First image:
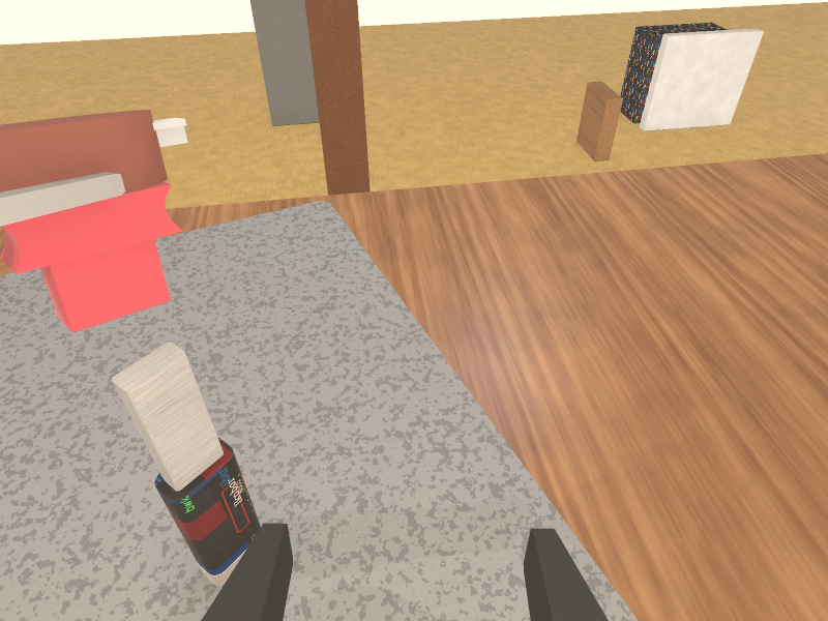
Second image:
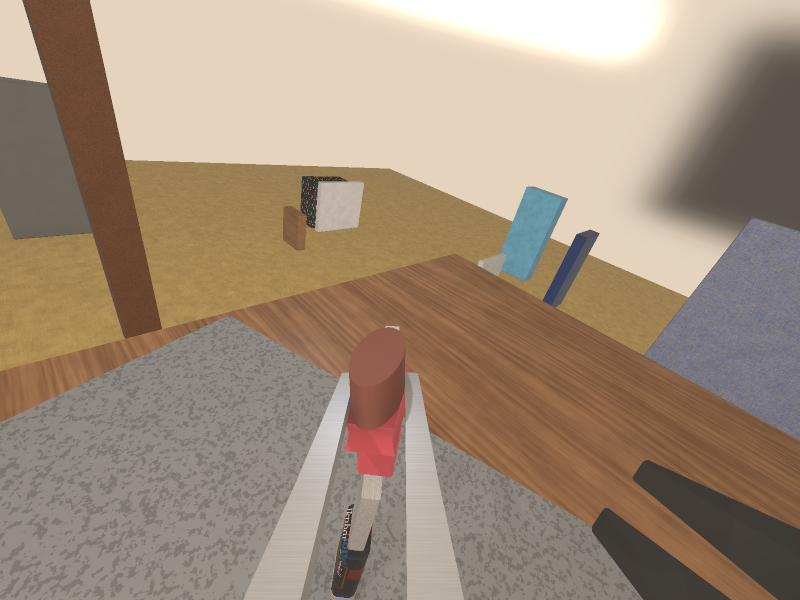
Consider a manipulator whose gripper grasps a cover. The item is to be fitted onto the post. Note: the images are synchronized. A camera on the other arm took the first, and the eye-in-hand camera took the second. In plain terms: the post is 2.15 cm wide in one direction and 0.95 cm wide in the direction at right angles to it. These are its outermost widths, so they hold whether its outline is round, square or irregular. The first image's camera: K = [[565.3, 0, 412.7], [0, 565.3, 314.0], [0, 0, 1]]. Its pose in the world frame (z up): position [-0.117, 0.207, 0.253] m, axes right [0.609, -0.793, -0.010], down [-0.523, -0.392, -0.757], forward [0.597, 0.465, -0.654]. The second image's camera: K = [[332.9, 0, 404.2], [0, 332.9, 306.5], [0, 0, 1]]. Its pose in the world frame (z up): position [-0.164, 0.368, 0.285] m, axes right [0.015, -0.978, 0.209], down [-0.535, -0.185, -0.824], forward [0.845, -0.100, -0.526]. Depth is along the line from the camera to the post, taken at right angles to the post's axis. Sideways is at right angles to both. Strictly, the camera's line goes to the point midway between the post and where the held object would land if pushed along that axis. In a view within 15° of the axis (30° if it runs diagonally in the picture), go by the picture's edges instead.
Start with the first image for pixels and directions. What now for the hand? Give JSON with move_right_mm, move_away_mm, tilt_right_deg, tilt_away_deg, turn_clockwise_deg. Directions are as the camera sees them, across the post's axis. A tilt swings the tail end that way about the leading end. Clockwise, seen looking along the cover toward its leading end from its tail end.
{"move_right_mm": 1.8, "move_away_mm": 0.6, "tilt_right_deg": -6, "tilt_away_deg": -14, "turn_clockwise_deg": -9}

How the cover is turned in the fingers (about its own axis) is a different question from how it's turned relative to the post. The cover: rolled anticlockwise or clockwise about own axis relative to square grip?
clockwise

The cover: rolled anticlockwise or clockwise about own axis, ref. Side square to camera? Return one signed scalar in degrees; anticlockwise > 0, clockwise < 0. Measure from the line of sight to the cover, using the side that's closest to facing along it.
+12
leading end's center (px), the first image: (115, 309)
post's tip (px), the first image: (149, 365)
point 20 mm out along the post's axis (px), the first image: (127, 318)
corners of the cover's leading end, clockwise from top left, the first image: (57, 317), (153, 288), (172, 300), (72, 333)
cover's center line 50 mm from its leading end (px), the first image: (57, 127)
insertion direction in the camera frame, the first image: [0.01, 0.76, 0.65]
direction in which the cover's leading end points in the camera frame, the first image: [0.06, 0.90, 0.43]
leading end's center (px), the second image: (381, 451)
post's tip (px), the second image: (373, 477)
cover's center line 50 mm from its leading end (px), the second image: (378, 355)
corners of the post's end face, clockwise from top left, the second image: (366, 456), (383, 458), (380, 500), (360, 498)
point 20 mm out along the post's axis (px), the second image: (379, 453)
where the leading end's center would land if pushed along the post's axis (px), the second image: (372, 481)
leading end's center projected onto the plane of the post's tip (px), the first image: (143, 369)
